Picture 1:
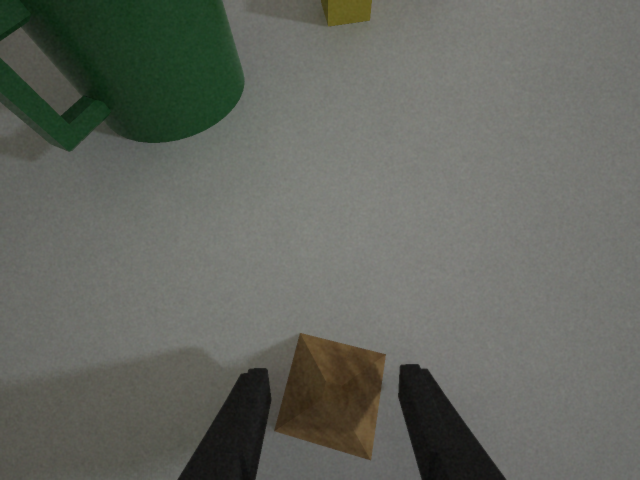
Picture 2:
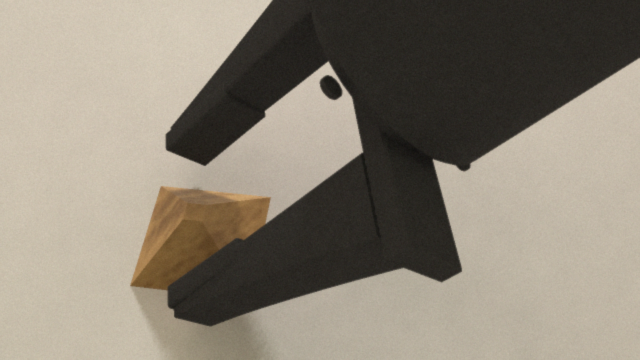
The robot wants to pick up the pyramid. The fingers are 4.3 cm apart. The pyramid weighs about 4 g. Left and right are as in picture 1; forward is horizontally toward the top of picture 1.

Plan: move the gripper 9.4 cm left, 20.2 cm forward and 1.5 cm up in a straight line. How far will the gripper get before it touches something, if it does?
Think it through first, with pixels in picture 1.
Path of the gripper's tip: (333, 382) to (168, 6)
Height above the table: 1.0 cm to 2.5 cm
After 12.9 cm, a finger hits the mug at (156, 102).
Answer: About 12.9 cm
